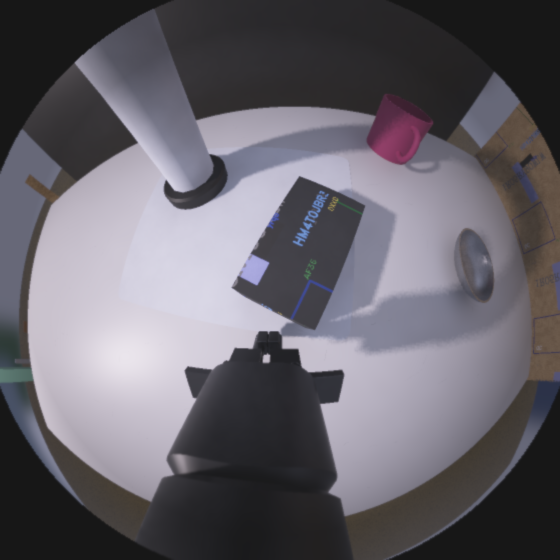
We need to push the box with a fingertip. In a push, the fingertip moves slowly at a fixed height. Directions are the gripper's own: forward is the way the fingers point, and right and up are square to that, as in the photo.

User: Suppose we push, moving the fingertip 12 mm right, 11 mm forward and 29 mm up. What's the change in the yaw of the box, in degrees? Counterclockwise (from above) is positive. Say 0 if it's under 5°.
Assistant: 0
